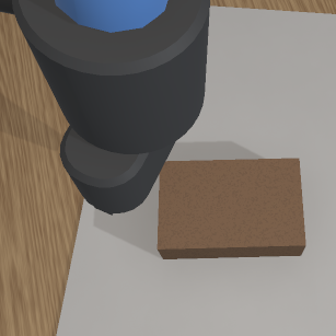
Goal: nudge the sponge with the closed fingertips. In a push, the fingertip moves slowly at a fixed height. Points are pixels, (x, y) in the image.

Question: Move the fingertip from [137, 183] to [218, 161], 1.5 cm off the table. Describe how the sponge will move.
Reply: It slides, and turns clockwise by about 35° (seen from above).
